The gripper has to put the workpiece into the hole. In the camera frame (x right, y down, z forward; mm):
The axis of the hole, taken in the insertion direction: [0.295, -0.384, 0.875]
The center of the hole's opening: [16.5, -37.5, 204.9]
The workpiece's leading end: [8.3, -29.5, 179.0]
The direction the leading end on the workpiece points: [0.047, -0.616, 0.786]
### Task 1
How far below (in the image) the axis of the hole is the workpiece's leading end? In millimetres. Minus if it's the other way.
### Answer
-3.1

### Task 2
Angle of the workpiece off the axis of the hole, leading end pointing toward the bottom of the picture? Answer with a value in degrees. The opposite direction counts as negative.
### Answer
-14

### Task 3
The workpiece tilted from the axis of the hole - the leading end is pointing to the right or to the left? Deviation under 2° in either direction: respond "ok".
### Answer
left
